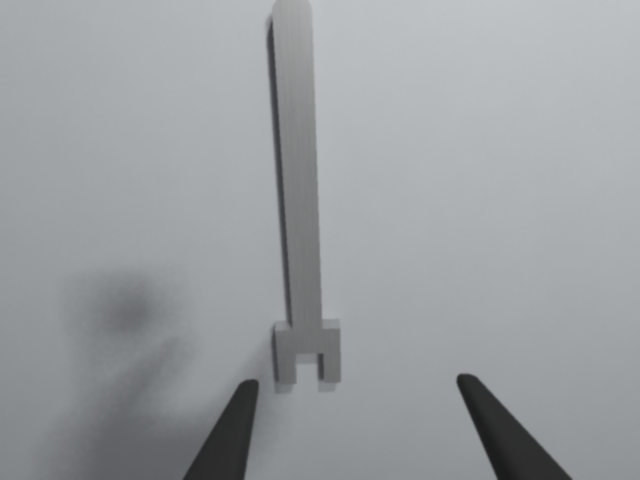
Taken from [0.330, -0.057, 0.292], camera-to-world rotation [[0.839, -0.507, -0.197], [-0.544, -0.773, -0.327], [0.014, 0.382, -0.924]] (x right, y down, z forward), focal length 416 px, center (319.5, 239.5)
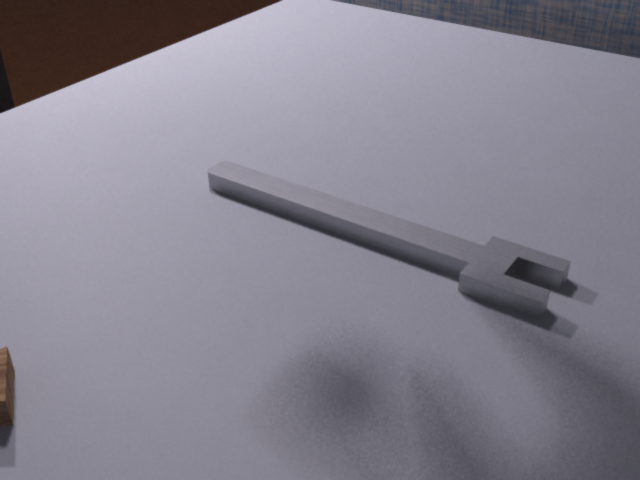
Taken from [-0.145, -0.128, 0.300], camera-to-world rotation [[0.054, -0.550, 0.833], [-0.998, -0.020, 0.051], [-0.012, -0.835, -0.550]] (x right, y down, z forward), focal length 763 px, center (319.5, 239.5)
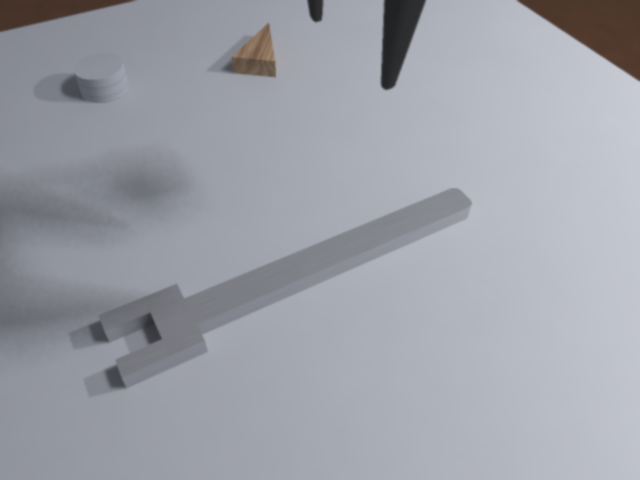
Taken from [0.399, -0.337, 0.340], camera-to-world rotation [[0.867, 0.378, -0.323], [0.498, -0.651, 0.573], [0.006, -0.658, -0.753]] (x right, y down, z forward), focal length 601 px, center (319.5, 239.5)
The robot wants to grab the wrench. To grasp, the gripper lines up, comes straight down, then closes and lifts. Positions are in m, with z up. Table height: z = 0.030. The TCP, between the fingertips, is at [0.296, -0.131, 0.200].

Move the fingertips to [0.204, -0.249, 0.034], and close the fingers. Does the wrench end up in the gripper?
No
